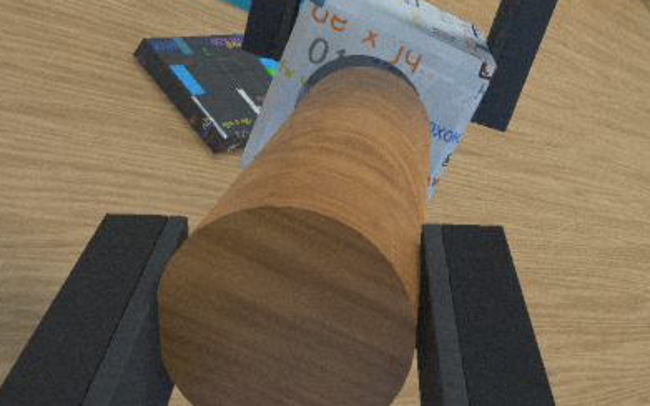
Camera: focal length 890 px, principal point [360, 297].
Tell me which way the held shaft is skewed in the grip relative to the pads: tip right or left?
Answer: right
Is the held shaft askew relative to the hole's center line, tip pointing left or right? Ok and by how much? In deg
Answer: right, 3.4°
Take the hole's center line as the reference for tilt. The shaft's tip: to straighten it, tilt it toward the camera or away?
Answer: Toward, by 4.1°.
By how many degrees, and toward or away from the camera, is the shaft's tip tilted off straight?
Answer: 4.1 degrees, away from the camera.
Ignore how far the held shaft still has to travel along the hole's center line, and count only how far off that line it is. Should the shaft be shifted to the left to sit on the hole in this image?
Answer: Yes
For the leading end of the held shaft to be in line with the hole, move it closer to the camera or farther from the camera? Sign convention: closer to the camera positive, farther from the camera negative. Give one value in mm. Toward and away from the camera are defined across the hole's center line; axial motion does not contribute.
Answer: -2
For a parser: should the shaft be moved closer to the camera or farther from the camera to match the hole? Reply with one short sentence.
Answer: It should be moved farther from the camera.
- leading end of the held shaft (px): [362, 136]
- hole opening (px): [358, 121]
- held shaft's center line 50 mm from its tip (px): [331, 214]
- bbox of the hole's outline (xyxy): [293, 55, 424, 183]
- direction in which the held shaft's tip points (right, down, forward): [0.09, -0.38, 0.92]
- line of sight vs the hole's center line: 16.2°
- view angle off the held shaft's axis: 13.4°
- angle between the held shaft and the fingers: 8.8°
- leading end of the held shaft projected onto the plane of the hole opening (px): [365, 112]
